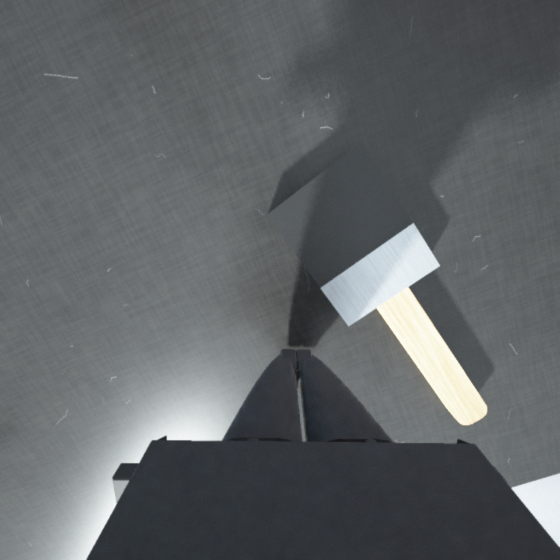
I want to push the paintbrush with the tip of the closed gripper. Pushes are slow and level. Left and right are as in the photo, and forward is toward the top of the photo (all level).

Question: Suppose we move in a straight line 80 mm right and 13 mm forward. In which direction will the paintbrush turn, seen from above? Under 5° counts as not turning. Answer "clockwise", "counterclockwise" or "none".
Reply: counterclockwise

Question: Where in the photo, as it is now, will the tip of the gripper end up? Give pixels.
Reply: (439, 336)

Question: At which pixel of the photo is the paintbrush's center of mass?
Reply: (382, 283)
